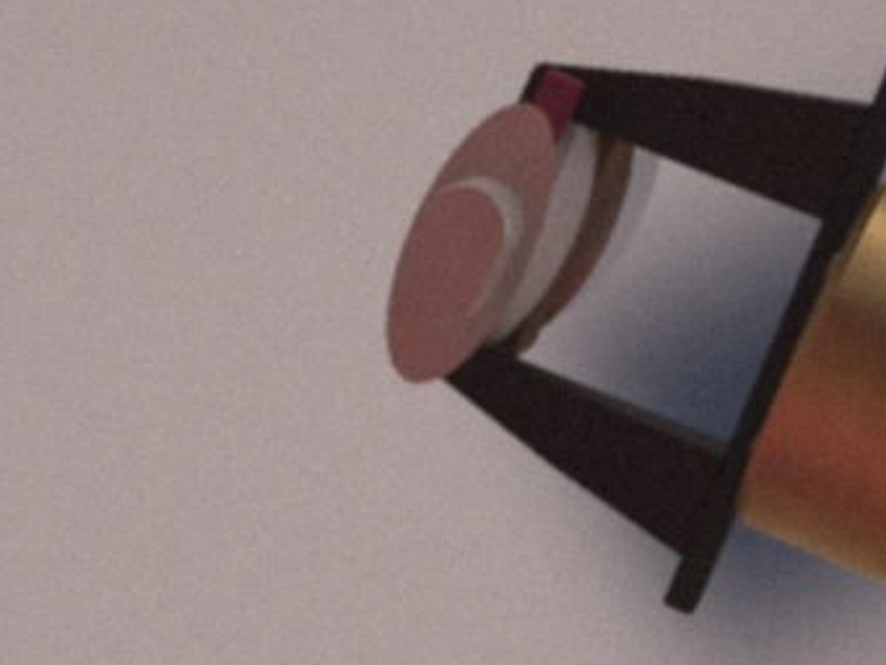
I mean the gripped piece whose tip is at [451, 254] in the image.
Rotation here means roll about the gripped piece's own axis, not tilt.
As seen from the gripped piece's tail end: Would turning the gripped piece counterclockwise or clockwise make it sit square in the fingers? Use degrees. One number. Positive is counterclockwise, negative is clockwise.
-5.2
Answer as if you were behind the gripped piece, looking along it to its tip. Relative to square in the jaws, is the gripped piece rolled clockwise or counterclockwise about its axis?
Counterclockwise
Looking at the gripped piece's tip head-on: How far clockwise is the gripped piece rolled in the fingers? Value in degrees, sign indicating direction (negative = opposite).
5.2
